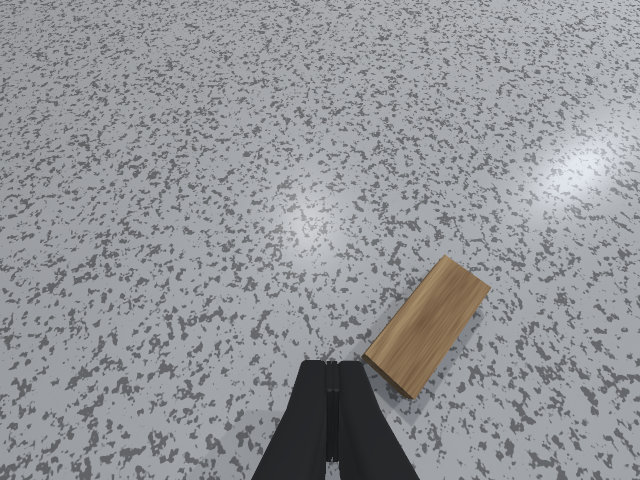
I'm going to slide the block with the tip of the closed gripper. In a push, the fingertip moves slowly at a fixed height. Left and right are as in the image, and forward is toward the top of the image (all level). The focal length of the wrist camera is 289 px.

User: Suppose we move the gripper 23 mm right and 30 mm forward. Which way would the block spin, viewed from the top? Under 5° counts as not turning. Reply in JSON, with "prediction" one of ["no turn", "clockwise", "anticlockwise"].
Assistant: {"prediction": "clockwise"}

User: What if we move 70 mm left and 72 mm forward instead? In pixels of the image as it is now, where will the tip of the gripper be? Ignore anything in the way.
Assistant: (184, 225)

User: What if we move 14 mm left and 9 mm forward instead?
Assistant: (295, 365)
